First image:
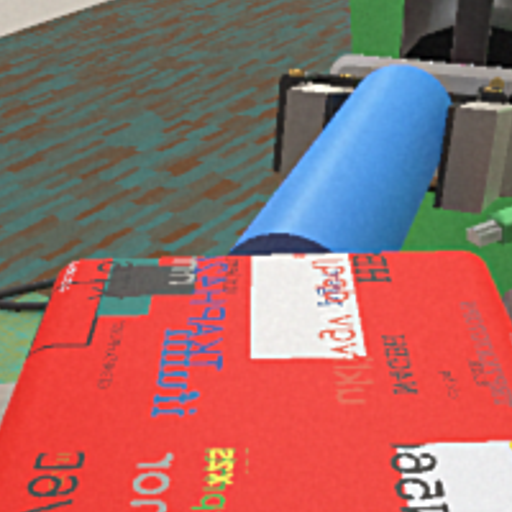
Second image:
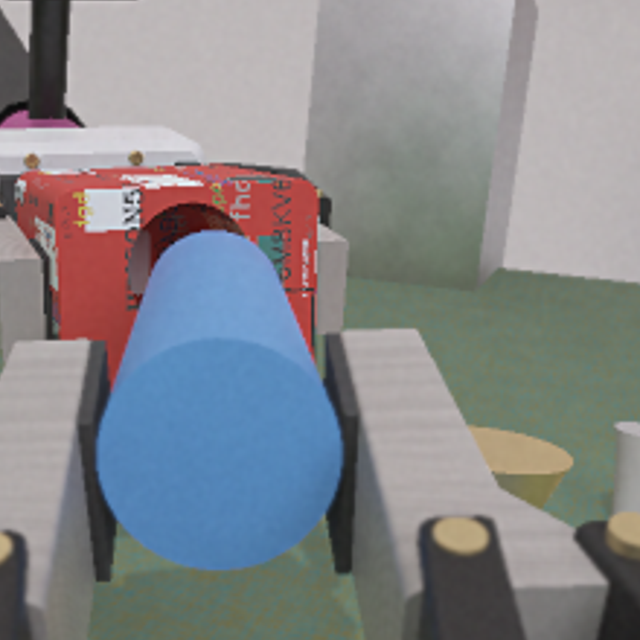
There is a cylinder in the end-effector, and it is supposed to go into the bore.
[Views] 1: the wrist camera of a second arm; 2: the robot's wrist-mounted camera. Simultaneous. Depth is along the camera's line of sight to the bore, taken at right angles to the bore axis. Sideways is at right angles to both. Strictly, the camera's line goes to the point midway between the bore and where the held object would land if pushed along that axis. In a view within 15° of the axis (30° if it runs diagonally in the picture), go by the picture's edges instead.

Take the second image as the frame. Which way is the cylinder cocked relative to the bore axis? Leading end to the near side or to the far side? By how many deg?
far side, 17°

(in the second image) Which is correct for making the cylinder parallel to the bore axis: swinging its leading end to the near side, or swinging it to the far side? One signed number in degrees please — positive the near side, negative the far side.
17

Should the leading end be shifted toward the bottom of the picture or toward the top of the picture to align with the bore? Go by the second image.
up

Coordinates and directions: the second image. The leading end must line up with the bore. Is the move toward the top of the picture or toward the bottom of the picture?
up

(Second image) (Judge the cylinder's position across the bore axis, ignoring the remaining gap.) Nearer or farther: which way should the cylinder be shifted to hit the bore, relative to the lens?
Farther
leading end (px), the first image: (288, 305)
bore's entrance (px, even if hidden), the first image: (278, 365)
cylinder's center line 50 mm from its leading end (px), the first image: (357, 191)
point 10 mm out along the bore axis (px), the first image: (276, 330)
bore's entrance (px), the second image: (191, 267)
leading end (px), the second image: (214, 297)
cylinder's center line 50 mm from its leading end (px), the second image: (215, 356)
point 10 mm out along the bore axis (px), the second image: (205, 275)
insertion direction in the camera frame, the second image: [-0.32, -0.25, 0.91]
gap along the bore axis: 22 mm
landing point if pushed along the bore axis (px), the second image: (181, 280)
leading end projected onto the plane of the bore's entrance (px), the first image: (292, 379)

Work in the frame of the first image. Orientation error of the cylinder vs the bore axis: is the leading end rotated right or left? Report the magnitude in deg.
left, 19°
